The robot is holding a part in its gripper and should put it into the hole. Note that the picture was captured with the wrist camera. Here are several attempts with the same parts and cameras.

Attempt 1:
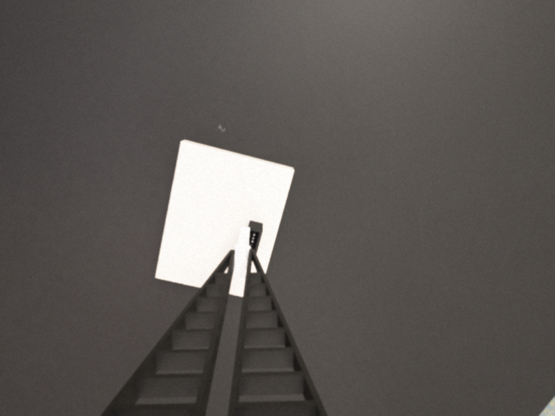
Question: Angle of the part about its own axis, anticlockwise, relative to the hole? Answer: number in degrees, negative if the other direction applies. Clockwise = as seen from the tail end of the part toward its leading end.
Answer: 11
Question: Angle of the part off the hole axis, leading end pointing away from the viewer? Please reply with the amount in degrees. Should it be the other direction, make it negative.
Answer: 0
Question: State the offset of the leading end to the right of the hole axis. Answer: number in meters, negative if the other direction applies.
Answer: -0.0040
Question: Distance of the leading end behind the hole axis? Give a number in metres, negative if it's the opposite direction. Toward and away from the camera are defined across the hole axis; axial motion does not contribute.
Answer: -0.0027
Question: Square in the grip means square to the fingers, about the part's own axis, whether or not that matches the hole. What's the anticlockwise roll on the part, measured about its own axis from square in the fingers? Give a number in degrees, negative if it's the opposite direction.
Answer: -4
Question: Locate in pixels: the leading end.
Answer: (244, 240)

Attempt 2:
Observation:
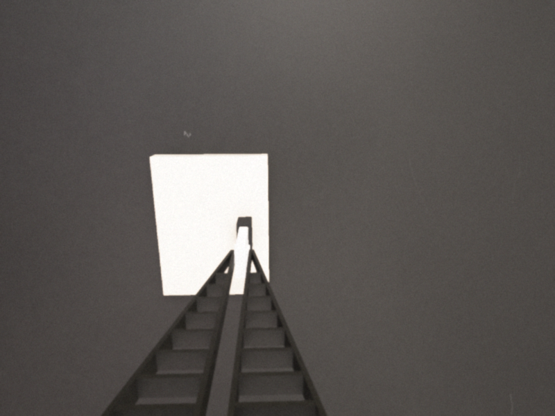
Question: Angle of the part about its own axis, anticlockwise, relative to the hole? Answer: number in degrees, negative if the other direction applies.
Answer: 0
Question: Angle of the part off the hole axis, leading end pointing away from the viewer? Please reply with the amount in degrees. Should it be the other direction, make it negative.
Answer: 0
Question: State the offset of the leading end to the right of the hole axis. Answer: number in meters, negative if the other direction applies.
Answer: 0.0000
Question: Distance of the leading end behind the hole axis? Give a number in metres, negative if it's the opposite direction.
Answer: 0.0000
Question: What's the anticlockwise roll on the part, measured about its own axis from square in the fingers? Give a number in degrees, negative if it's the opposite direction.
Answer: 0
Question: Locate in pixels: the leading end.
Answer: (244, 239)
